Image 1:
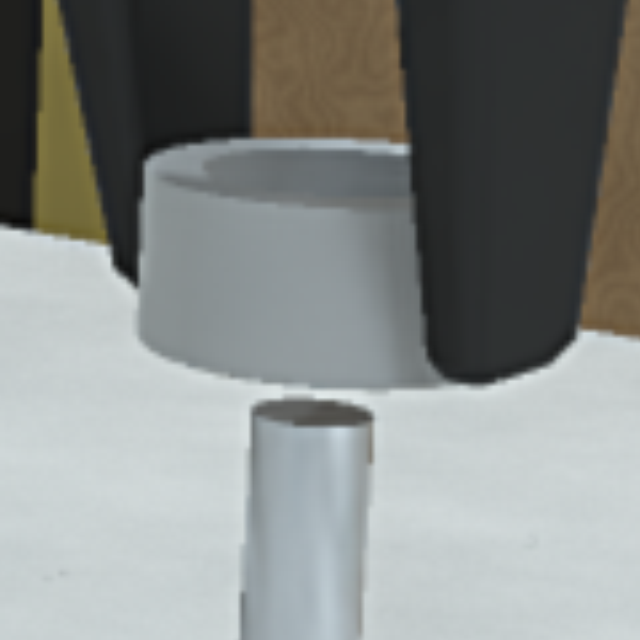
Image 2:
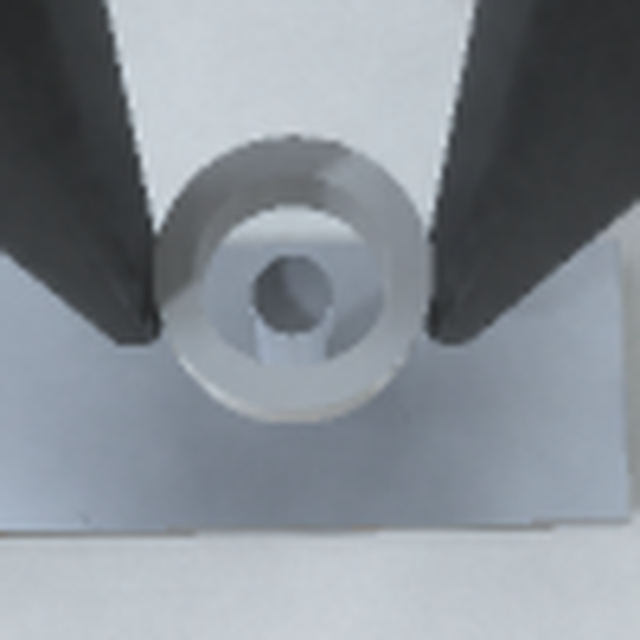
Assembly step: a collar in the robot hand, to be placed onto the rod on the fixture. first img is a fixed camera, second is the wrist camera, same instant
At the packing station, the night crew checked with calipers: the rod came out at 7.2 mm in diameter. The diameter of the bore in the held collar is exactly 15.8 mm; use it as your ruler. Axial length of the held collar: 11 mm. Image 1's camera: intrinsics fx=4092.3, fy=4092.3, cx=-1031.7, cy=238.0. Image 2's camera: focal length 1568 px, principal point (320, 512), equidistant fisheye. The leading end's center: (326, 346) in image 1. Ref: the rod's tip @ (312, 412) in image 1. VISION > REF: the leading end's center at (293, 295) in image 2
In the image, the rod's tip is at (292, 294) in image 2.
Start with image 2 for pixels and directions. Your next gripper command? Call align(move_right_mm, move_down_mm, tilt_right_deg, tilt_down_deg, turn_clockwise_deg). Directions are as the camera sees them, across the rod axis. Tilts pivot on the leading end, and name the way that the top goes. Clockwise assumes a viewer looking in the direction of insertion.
align(0.0, -0.8, 0, 0, 0)
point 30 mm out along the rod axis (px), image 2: (291, 215)
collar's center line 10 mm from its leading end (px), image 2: (292, 272)
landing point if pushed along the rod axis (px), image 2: (293, 303)
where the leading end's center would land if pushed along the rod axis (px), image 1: (322, 410)
